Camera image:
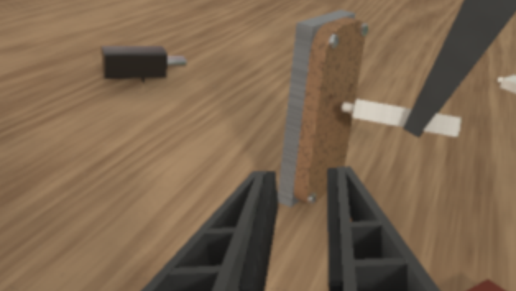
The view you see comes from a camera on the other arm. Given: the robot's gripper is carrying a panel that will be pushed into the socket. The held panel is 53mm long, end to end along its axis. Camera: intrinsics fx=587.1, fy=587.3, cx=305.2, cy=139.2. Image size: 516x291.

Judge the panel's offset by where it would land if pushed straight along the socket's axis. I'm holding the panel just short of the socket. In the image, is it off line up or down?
down

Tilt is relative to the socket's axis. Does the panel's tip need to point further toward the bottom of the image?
No

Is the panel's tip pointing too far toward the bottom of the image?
Yes

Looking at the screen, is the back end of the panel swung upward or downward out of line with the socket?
upward

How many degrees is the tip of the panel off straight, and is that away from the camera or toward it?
13.6°, toward the camera

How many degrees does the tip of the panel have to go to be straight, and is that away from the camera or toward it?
13.6°, away from the camera
